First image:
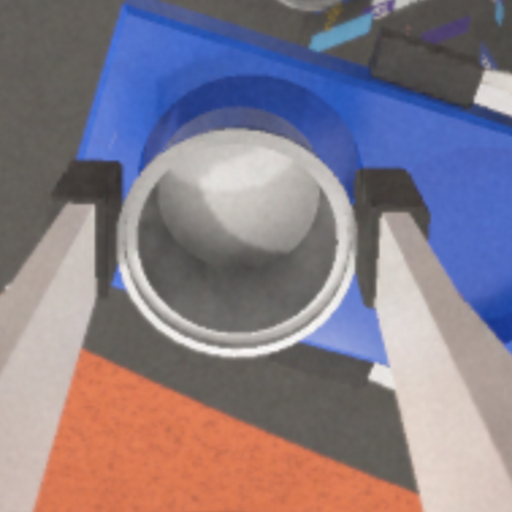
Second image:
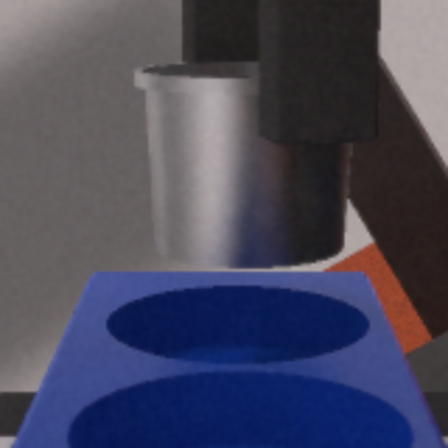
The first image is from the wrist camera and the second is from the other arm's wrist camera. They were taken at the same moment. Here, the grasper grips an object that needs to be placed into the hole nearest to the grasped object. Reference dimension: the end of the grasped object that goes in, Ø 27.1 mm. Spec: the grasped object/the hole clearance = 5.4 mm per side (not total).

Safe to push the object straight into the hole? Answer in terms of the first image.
Yes. It's lined up and straight, so slide it straight in.
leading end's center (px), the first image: [238, 191]
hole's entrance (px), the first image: [250, 186]
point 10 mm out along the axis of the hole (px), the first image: [250, 205]
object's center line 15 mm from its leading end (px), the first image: [237, 222]
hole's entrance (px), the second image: [237, 320]
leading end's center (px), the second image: [249, 245]
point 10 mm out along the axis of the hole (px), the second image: [238, 252]
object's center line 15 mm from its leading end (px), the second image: [249, 141]
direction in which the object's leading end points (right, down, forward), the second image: [0.00, 0.97, 0.26]
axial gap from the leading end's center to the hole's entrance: 11 mm
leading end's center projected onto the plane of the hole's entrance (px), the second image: [249, 315]
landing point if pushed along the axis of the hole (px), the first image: [239, 172]
